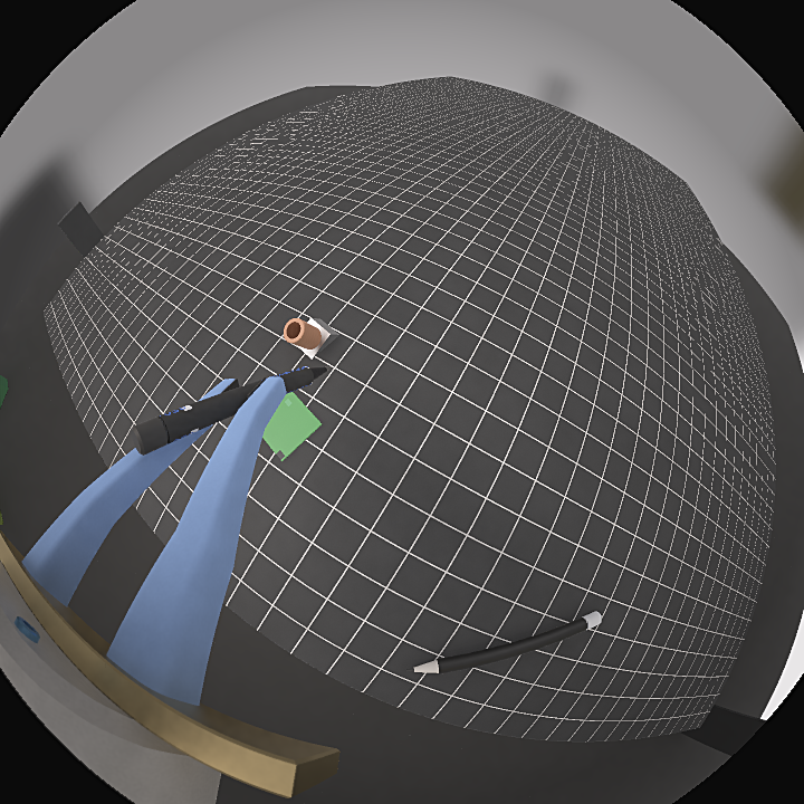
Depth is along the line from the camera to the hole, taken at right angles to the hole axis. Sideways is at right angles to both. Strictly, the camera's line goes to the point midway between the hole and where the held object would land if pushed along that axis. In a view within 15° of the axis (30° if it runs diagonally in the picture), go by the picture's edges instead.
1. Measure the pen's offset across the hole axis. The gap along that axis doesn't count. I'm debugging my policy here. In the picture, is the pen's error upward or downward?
Downward
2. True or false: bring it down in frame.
False
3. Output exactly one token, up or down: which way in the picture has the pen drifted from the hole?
down
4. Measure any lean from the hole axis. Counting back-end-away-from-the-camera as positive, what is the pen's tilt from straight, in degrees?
2 degrees
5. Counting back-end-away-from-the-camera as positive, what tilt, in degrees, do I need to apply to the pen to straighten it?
-2 degrees
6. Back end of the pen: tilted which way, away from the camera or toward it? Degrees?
Away from the camera, 2°
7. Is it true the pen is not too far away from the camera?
Yes
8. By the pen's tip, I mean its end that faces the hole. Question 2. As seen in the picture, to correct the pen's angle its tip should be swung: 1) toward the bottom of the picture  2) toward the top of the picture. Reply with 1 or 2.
1
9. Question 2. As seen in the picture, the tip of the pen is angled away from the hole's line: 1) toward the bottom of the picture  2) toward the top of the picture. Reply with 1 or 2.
2
